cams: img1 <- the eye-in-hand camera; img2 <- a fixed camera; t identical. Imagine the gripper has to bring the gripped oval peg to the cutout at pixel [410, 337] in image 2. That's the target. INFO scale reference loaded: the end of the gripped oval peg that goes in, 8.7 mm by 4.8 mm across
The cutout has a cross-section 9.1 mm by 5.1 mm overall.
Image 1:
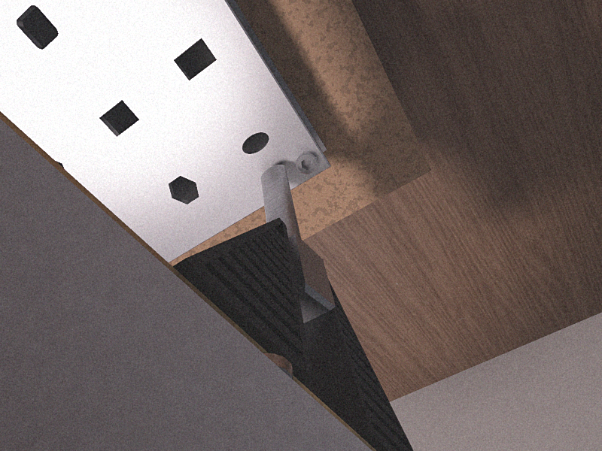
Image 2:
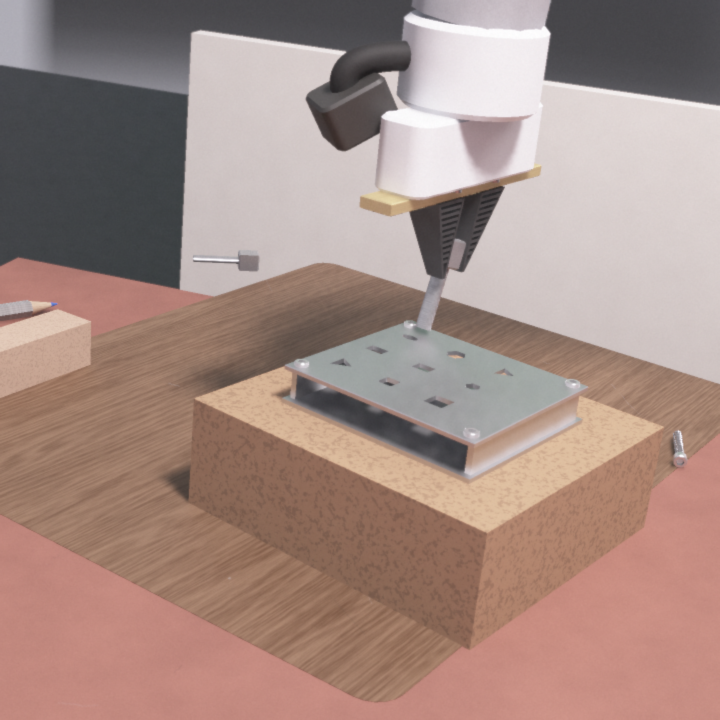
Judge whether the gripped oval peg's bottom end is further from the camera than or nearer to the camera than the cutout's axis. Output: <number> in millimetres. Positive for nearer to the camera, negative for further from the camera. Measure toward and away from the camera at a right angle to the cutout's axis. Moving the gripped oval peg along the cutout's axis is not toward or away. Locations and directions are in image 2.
-8

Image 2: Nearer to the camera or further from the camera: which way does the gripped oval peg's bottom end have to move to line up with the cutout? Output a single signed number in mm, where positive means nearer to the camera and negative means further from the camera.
8

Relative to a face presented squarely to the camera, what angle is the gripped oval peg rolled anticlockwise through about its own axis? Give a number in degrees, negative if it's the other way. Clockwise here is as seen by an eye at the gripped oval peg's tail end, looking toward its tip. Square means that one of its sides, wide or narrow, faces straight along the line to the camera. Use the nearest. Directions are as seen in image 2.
-30

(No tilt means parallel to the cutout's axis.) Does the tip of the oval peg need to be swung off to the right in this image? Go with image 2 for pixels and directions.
Yes.

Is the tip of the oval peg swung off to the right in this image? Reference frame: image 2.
No.

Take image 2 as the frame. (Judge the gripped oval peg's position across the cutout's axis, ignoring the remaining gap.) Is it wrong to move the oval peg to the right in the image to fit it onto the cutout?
Yes

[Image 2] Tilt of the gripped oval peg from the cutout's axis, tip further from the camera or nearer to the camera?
nearer

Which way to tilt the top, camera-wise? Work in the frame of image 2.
Toward the camera.
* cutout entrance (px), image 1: (255, 143)
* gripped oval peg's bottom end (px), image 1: (273, 173)
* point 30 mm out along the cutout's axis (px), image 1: (241, 183)
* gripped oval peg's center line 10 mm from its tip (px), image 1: (276, 194)
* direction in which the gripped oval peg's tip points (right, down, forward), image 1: [-0.17, -0.70, 0.70]
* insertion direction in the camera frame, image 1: [-0.02, -0.50, 0.87]
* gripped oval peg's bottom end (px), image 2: (422, 328)
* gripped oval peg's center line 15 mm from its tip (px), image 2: (431, 299)
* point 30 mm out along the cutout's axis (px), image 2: (416, 280)
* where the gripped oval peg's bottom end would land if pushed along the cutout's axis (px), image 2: (422, 333)
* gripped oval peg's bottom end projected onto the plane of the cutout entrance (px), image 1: (273, 170)
